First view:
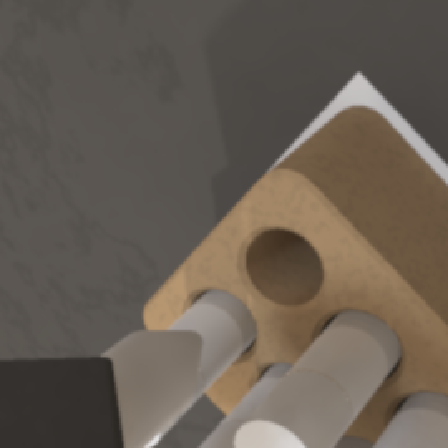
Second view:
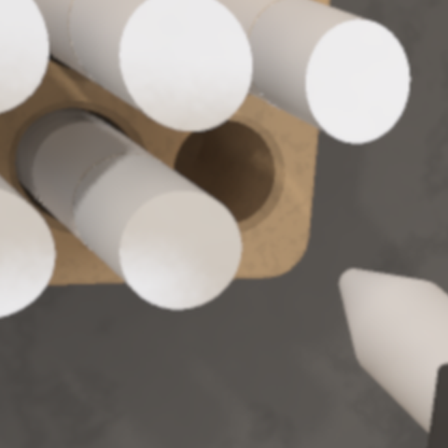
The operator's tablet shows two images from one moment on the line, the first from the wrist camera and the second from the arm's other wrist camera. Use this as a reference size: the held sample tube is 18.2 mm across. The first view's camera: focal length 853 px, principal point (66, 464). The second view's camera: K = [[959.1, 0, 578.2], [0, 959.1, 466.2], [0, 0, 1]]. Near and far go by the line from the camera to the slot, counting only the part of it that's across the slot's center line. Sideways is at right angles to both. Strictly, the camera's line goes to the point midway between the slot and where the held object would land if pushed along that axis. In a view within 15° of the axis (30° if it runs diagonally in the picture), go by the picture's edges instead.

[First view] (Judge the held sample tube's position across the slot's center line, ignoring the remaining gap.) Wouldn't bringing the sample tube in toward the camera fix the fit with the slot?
No
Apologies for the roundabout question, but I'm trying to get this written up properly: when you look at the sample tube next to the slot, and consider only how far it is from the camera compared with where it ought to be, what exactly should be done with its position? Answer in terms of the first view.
Move it farther from the camera
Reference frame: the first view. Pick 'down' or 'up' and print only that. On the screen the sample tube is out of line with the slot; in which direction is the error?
up
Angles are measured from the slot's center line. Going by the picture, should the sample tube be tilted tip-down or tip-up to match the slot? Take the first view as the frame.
tip-up
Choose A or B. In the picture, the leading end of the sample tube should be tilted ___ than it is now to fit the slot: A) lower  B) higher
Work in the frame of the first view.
B
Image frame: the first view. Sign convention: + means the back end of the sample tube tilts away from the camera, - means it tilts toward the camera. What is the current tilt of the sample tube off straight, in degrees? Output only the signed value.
-9.0
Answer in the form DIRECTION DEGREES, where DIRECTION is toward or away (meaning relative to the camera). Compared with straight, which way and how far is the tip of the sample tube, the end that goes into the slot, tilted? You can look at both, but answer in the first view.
away 9.0
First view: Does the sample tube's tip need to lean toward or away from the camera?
It needs to lean toward the camera.
